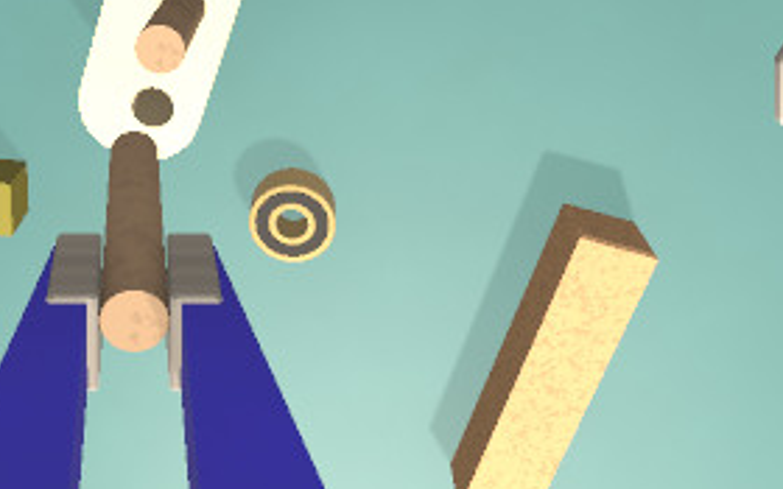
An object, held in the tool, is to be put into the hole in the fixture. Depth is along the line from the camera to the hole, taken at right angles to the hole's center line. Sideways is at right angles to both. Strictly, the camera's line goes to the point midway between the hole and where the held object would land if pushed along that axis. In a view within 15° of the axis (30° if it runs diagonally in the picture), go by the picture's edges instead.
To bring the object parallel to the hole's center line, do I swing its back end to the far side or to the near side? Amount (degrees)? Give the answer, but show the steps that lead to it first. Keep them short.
Tip at (134, 153)
50 mm back along its center line: (134, 274)
If it were straight, that would be at (72, 280)
The difference has a component of 28.5 px to the near side
At about 5.64 px/mm, that's 28.5 / 5.64 = 5.1 mm
Its back end leans asin(5.1 / 50) = 6° that way, so its tip points to the far side
Answer: 6° to the far side
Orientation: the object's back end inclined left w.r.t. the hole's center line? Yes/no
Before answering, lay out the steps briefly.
Tip at (134, 153)
50 mm back along its center line: (134, 274)
If it were straight, that would be at (72, 280)
The difference has a component of 52.7 px right
At about 6.6 px/mm, that's 52.7 / 6.6 = 8.0 mm
Its back end leans asin(8.0 / 50) = 9° that way, so its tip points left
Answer: no
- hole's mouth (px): (152, 107)
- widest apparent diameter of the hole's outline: 43 px
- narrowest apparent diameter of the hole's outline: 39 px
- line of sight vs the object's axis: 22°
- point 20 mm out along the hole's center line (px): (136, 139)
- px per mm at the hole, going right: 4.4
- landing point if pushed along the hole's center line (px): (158, 103)
